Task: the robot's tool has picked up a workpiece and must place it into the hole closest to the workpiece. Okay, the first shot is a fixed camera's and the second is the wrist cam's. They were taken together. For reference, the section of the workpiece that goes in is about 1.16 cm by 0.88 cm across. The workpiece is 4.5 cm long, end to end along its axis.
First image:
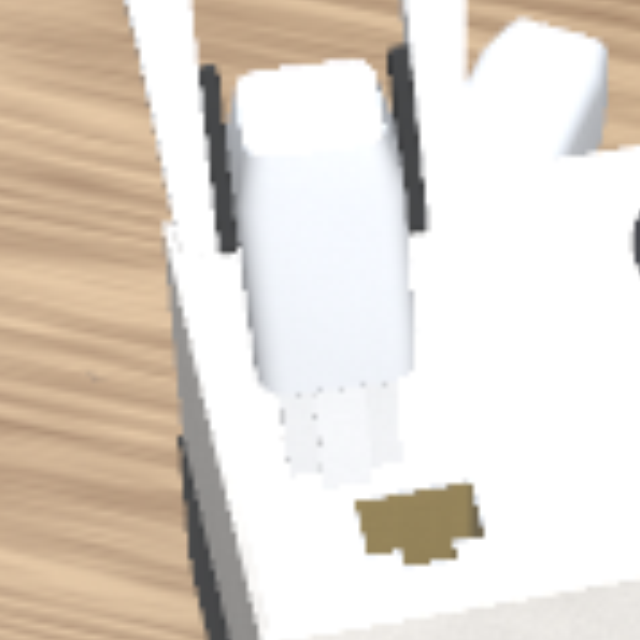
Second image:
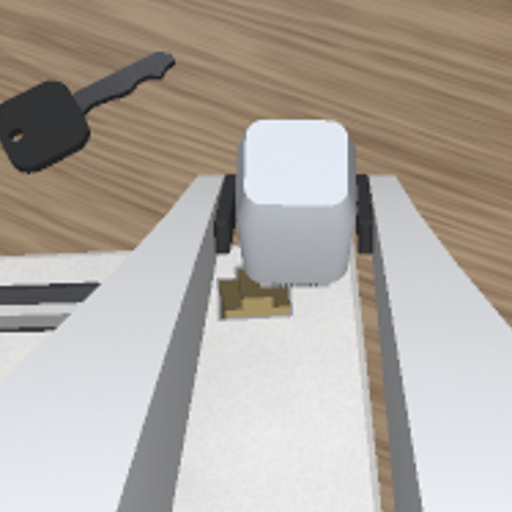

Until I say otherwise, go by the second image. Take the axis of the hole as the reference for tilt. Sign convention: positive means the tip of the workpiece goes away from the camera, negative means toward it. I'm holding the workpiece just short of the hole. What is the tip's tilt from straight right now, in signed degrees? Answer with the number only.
5.8
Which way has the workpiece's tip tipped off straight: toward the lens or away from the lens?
Away from the lens, by 5.8°.
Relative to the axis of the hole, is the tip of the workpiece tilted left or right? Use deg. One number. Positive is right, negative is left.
-0.9
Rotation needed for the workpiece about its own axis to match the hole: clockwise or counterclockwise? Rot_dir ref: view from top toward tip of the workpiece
Counterclockwise
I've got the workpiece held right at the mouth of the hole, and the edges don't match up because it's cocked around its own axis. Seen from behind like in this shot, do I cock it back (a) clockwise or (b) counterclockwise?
b
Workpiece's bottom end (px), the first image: [343, 449]
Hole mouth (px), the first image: [419, 519]
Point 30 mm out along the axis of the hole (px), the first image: [413, 326]
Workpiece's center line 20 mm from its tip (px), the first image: [328, 303]
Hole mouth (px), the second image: [254, 297]
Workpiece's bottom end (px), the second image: [295, 268]
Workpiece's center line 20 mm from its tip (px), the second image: [295, 228]
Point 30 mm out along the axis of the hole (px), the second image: [243, 224]
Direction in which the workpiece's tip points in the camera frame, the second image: [-0.03, 0.48, 0.88]
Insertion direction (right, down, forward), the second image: [0.00, 0.56, 0.83]
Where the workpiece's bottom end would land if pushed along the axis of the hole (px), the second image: [296, 296]
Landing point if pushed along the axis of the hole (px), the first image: [347, 528]
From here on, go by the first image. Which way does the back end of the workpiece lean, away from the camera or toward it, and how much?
Away from the camera, 5.5 degrees.
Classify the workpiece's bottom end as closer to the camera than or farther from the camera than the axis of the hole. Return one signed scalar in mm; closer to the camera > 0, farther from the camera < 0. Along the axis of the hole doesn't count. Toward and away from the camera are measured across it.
0.8
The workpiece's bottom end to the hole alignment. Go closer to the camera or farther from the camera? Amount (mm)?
0.8 mm farther
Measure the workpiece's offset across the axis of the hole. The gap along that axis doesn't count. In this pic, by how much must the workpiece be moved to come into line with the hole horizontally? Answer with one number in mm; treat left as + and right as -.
-7.4 mm
